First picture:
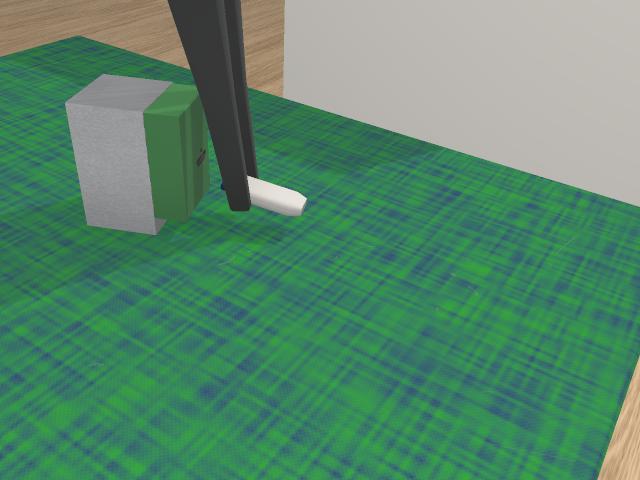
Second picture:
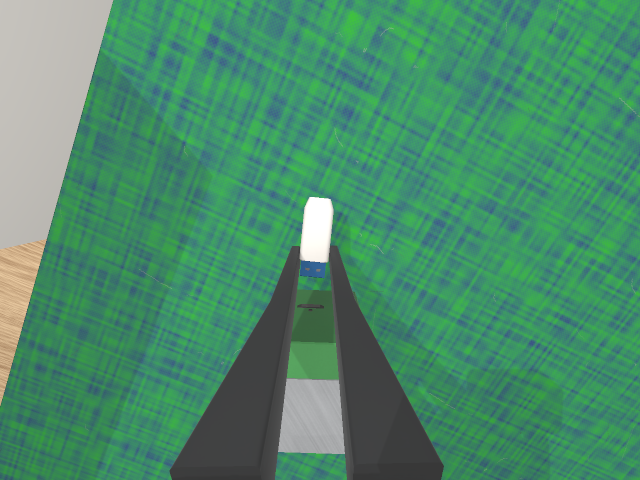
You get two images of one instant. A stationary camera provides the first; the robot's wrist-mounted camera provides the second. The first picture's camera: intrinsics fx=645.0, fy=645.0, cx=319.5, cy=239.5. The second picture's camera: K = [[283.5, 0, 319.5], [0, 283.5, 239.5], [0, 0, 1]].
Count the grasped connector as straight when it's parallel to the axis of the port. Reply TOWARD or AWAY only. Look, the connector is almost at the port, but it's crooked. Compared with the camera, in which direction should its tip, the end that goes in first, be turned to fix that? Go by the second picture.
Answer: AWAY
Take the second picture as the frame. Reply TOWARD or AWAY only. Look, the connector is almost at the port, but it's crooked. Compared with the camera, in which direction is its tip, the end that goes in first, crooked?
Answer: TOWARD
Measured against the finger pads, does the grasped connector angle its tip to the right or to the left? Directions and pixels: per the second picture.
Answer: left
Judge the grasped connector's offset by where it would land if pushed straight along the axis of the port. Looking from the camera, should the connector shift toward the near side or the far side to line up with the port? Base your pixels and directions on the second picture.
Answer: Near side
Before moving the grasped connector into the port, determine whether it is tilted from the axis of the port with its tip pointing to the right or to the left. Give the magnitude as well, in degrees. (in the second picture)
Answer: left, 4°
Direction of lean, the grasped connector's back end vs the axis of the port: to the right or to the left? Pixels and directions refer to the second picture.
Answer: right
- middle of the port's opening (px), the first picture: (201, 158)
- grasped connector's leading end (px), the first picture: (225, 181)
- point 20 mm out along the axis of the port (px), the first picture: (238, 163)
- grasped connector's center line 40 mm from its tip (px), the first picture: (295, 204)
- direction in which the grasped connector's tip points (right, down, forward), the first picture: [-0.95, -0.31, 0.07]
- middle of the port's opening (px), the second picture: (310, 306)
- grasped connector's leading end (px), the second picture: (312, 276)
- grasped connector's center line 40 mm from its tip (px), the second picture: (319, 206)
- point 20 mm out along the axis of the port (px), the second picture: (312, 270)
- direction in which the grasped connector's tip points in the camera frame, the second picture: [-0.10, 0.99, 0.04]
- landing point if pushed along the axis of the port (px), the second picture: (311, 297)
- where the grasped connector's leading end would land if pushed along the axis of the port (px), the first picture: (202, 178)
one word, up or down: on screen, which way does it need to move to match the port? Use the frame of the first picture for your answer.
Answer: up
